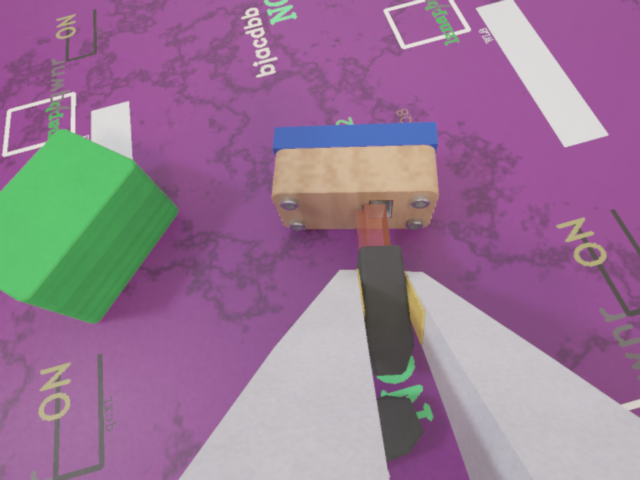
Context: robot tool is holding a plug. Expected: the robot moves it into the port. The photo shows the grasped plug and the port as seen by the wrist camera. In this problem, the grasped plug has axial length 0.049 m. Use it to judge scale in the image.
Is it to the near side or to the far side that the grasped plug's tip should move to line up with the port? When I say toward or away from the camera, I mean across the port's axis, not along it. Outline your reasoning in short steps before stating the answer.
Tip at (373, 213), port at (380, 209)
Gap along the axis ≈ 2.4 mm
Pushed straight in, it lands at (373, 206)
Its miss has a component of 3.2 px to the near side
Scale that way ≈ 1.43 px/mm
Offset = 3.2 / 1.43 = 2.2 mm
So: far side

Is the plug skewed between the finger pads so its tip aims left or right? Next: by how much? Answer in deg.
4 degrees left

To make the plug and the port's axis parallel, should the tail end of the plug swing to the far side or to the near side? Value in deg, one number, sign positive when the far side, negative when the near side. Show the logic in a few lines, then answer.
If it were straight, the plug would be seen about 63° from end-on
It's seen about 61° from end-on
Its tail end leans 63 - 61 = 2° to the near side, so its tip points to the far side
So: 2

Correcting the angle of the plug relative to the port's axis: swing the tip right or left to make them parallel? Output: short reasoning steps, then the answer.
Tip at (373, 213)
30 mm back along its center line: (382, 303)
If it were straight, that would be at (374, 304)
The difference has a component of 8.2 px right
At about 3.46 px/mm, that's 8.2 / 3.46 = 2.4 mm
Its tail end leans asin(2.4 / 30) = 5° that way, so its tip points left
So: right

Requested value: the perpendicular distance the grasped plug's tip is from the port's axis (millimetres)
3.3
